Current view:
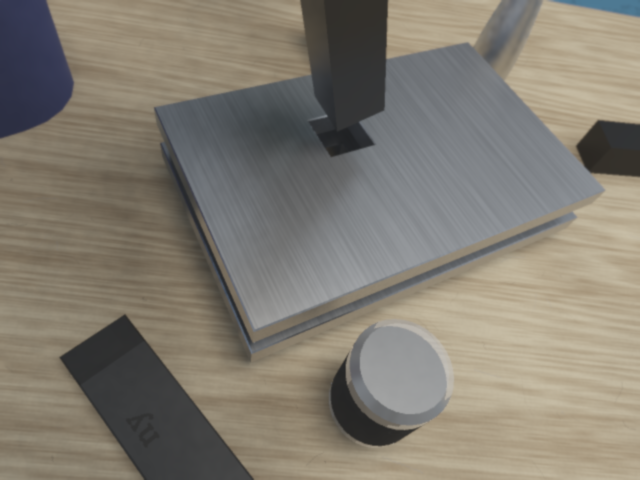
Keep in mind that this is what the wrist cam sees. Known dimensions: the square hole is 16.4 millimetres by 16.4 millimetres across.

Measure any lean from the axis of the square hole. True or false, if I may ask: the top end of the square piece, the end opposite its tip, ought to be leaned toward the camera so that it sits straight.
False

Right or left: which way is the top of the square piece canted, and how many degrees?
Left, 13 degrees

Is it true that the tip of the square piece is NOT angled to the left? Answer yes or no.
yes
